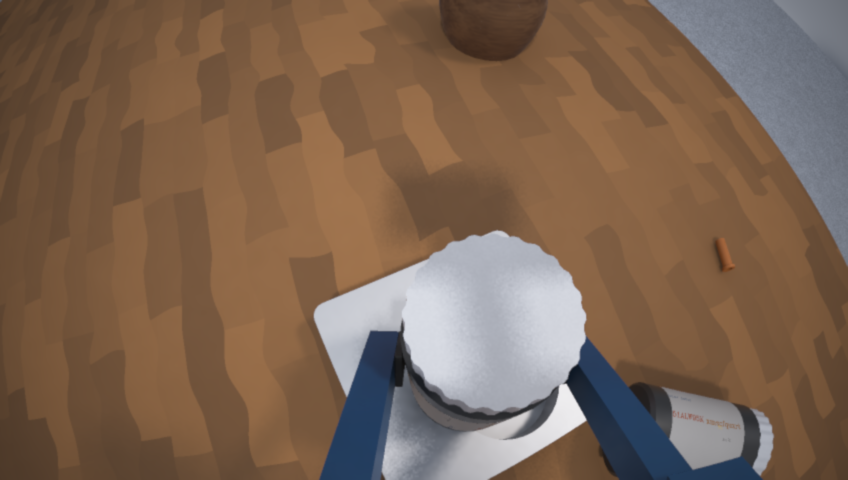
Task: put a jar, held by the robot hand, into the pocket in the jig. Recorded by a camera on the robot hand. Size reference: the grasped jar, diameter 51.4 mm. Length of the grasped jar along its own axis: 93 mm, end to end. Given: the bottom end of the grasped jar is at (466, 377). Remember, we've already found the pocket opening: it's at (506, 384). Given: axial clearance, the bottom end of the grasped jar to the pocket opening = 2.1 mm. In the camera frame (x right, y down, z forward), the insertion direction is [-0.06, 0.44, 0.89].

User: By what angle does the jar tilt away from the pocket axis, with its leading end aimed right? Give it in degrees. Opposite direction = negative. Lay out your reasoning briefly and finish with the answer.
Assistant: Leading end at (466, 377)
50 mm back along its center line: (478, 354)
If it were straight, that would be at (488, 359)
The difference has a component of 9.8 px left
At about 2.77 px/mm, that's 9.8 / 2.77 = 3.5 mm
Its rear end leans asin(3.5 / 50) = 4° that way, so its leading end points right
=> 4

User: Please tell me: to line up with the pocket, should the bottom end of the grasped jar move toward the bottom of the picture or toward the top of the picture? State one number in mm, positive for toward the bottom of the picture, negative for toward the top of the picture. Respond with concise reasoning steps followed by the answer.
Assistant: Leading end at (466, 377), pocket at (506, 384)
Gap along the axis ≈ 2.1 mm
Pushed straight in, it lands at (465, 378)
Its miss has a component of 6.7 px toward the top of the picture
Scale that way ≈ 2.05 px/mm
Offset = 6.7 / 2.05 = 3.3 mm
=> 3.3

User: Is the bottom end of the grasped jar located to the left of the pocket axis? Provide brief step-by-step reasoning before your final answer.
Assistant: Leading end at (466, 377), pocket at (506, 384)
Gap along the axis ≈ 2.1 mm
Pushed straight in, it lands at (465, 378)
Its miss has a component of 41.2 px left
Scale that way ≈ 2.06 px/mm
Offset = 41.2 / 2.06 = 20.0 mm
=> yes

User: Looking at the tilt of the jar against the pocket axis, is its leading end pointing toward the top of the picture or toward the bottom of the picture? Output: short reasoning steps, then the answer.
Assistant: Leading end at (466, 377)
50 mm back along its center line: (478, 354)
If it were straight, that would be at (488, 359)
The difference has a component of 6.0 px toward the top of the picture
At about 2.75 px/mm, that's 6.0 / 2.75 = 2.2 mm
Its rear end leans asin(2.2 / 50) = 3° that way, so its leading end points toward the bottom of the picture
=> down

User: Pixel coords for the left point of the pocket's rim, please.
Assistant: (450, 385)

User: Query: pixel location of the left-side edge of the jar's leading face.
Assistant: (415, 378)

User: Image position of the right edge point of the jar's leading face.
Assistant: (515, 375)

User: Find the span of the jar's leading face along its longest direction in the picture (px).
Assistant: 100 px

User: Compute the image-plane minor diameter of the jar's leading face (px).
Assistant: 97 px

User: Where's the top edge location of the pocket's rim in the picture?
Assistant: (503, 330)

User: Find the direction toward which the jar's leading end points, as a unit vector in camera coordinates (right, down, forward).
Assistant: [0.01, 0.48, 0.88]

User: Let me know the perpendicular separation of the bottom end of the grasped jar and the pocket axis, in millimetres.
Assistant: 20.3 mm
